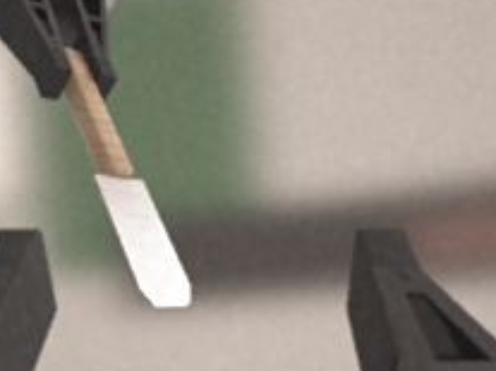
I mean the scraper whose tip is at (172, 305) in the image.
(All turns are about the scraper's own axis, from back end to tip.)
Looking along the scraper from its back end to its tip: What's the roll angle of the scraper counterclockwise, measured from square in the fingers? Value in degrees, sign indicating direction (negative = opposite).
+6
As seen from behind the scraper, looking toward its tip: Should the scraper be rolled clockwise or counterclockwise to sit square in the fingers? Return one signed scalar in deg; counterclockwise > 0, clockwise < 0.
-6
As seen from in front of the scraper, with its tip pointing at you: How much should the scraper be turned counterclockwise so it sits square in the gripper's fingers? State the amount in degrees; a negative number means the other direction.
+6
